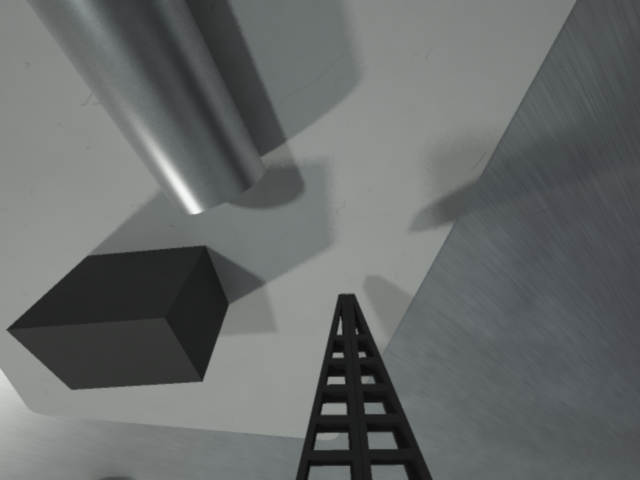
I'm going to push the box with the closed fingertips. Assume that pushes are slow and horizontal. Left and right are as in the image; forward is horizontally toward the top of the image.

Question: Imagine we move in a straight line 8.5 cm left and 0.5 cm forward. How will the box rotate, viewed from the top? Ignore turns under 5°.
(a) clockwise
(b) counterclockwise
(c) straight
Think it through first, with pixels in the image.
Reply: The push goes from (346, 299) to (148, 291).
In the image, it goes mostly left.
The center of mass is at (141, 314). Projected to the push's height, it's at (137, 320).
The push's line passes above the center of mass.
Pushing left, above the center of mass, turns it counterclockwise.
Answer: b
